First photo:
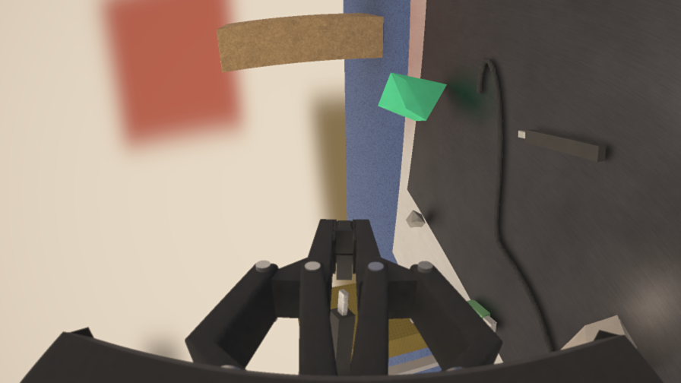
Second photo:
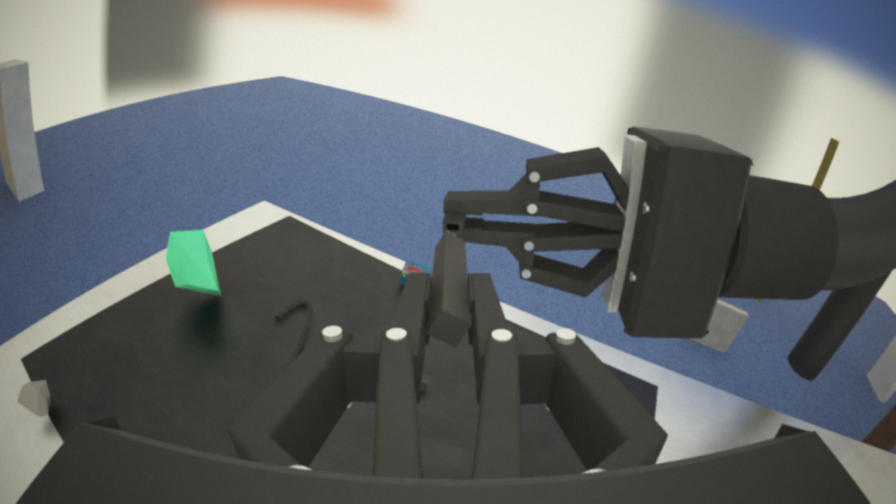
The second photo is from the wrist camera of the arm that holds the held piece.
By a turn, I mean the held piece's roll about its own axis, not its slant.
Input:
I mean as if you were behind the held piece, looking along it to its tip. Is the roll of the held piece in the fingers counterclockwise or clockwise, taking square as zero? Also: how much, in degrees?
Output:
30.1° clockwise
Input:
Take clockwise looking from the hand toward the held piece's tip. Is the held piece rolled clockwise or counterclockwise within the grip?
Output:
clockwise
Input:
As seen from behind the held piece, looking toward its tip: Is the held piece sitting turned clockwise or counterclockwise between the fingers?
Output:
clockwise
